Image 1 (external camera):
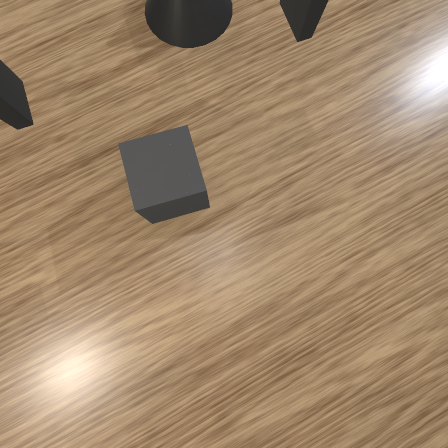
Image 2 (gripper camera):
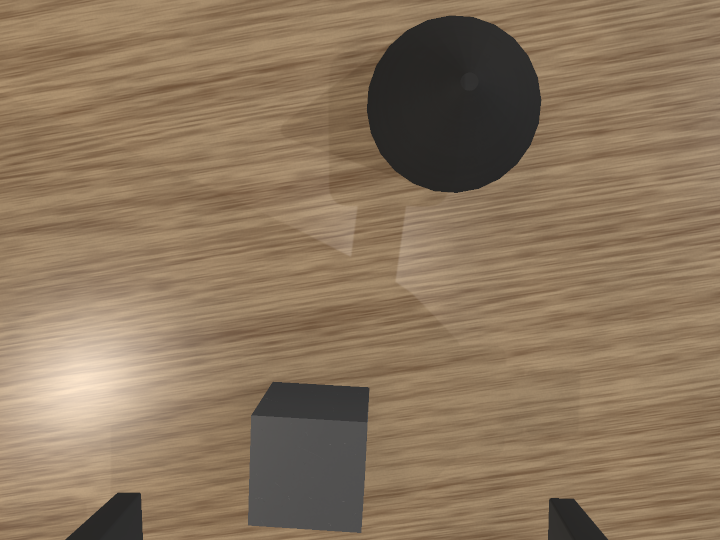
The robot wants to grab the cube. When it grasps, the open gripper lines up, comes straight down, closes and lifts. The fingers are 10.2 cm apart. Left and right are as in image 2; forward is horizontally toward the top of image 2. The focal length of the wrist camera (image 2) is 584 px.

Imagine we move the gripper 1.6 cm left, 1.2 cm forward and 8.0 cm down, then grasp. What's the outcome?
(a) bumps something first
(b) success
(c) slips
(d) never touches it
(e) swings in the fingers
b

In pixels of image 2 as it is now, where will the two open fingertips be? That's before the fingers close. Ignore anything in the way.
(184, 386) and (447, 387)

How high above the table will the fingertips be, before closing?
2.1 cm

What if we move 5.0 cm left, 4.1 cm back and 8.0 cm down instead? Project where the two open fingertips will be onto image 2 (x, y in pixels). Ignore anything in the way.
(104, 515) and (358, 518)

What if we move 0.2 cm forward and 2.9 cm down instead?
(179, 470) and (520, 474)

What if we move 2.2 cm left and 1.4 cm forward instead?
(54, 473) and (459, 478)
